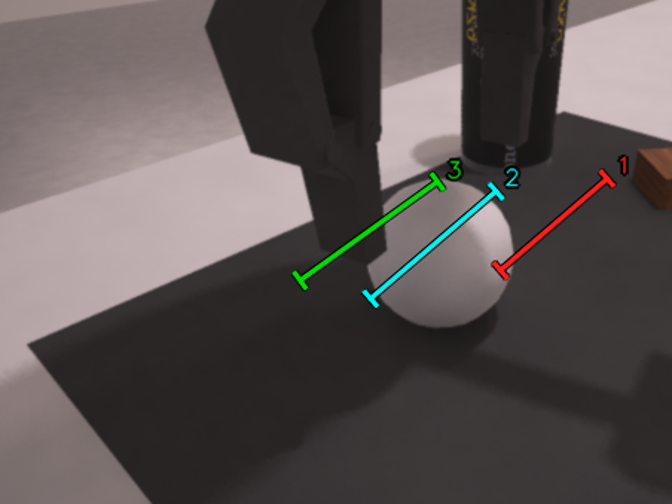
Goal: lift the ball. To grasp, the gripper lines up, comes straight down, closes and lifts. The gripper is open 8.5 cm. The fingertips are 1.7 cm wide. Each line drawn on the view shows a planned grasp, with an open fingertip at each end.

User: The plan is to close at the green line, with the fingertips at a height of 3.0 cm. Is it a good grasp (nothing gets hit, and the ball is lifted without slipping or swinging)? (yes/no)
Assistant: no
